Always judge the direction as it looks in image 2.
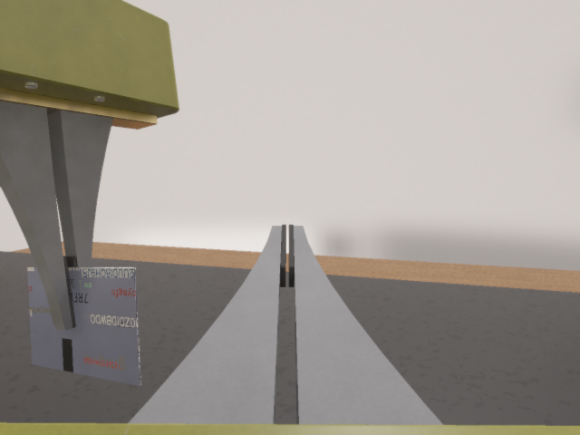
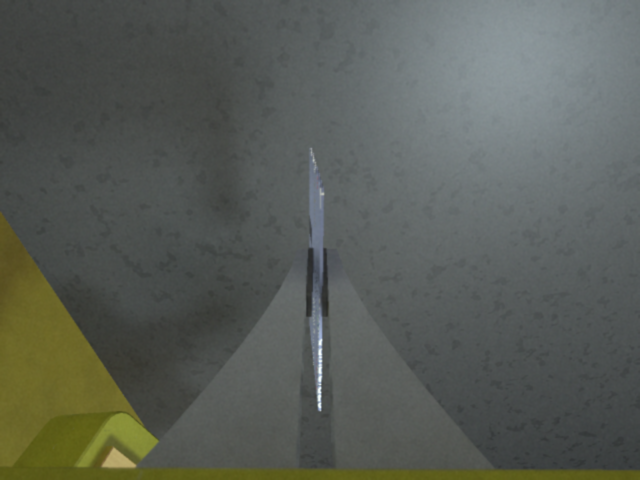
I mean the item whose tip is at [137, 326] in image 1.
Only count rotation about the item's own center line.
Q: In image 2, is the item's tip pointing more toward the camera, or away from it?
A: away
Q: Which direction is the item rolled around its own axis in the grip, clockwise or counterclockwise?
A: counterclockwise
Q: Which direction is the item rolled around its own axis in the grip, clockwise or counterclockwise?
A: counterclockwise
